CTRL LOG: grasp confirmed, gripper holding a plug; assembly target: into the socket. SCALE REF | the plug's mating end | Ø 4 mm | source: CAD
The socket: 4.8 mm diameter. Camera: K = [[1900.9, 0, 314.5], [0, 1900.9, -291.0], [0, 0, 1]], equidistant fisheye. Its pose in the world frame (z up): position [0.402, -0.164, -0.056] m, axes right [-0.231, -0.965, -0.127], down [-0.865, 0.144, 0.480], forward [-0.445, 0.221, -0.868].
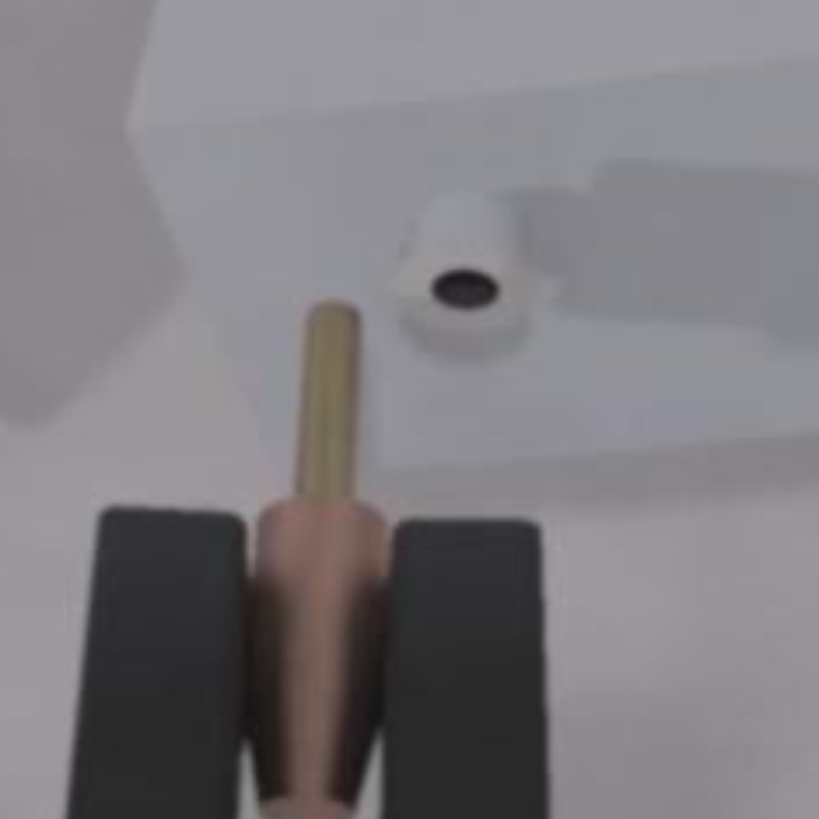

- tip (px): (334, 311)
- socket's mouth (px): (465, 289)
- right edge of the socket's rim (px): (499, 292)
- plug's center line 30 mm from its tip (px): (313, 693)
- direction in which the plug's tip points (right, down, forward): [0.05, -0.56, 0.83]

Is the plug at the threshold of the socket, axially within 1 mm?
yes
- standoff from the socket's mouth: 0 mm
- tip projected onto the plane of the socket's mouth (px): (334, 309)
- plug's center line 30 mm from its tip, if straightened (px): (283, 691)

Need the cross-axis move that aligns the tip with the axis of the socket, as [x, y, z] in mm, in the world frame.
[1.0, -9.5, 0.1]

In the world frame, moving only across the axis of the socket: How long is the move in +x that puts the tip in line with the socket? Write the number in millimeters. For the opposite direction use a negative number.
1

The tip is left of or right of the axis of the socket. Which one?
left

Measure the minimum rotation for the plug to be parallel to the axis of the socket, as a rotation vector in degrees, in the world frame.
[-3, 1, 0]

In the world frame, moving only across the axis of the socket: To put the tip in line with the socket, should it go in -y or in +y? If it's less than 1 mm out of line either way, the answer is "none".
-y

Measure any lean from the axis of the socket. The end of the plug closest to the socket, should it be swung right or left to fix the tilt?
It should be swung right.

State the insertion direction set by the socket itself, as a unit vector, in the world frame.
[0.09, 0.00, -1.00]

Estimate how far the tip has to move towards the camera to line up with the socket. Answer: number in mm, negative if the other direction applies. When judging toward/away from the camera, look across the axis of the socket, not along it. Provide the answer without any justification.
4

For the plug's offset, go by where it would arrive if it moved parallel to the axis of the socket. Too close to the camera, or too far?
Too far.
